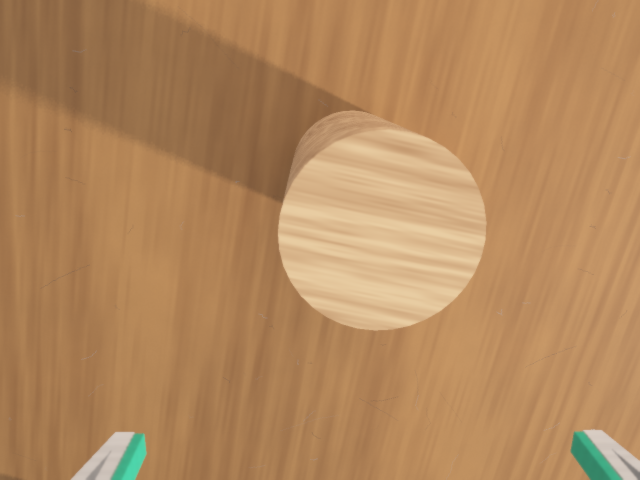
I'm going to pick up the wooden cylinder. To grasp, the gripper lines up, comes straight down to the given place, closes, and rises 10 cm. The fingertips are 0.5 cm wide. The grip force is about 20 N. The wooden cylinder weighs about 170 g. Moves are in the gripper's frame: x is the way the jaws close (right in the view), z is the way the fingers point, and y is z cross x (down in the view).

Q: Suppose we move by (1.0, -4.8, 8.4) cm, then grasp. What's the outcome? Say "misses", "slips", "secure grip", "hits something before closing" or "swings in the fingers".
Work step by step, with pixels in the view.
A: Open fingertips: (243, 143) and (496, 145)
Their height above the table: 7.9 cm
Way in: clear.
The fingers overlap it by 3.5 cm from their tips.
They meet a corner or a slope.
That's too steep for friction to hold.
Answer: slips

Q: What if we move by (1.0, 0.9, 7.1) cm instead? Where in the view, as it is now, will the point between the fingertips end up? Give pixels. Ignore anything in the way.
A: (368, 322)

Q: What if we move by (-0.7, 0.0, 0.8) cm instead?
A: (325, 416)

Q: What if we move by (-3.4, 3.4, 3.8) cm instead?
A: (223, 452)

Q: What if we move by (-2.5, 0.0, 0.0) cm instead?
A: (229, 442)

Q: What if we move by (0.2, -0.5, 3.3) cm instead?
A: (354, 338)
